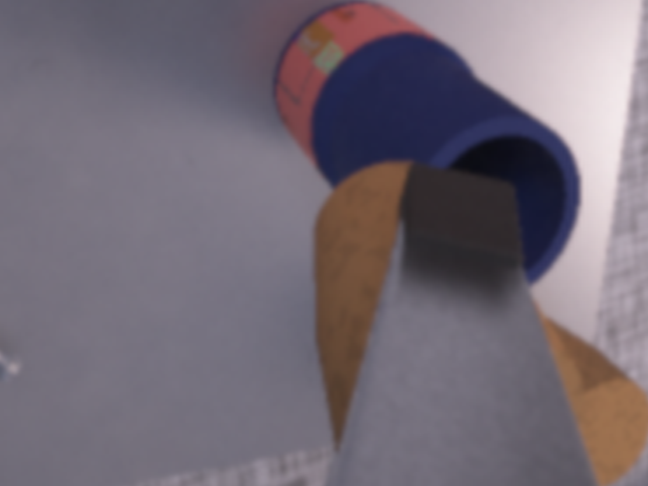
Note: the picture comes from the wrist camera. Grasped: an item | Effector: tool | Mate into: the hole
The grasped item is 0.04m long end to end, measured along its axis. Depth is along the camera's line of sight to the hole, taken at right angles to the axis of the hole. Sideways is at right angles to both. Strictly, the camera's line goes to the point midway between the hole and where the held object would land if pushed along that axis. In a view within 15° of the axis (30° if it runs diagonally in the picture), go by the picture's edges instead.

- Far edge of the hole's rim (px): (540, 259)
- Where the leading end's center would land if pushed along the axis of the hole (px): (355, 186)
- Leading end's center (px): (384, 221)
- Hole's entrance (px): (497, 212)
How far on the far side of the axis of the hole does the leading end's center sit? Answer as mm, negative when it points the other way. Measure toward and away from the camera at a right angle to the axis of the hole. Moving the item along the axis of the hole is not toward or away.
-26.1
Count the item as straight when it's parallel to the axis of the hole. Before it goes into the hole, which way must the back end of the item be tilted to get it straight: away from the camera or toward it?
The back end must be tilted 6° toward the camera.
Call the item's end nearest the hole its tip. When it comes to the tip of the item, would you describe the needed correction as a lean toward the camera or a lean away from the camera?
Away
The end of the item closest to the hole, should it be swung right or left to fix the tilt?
It should be swung left.
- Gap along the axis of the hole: 13.7 mm
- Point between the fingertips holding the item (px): (421, 304)
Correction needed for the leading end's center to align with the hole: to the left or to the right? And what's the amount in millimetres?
Right, 14.9 mm
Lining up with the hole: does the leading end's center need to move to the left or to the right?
Right
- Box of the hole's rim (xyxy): [422, 134, 566, 289]
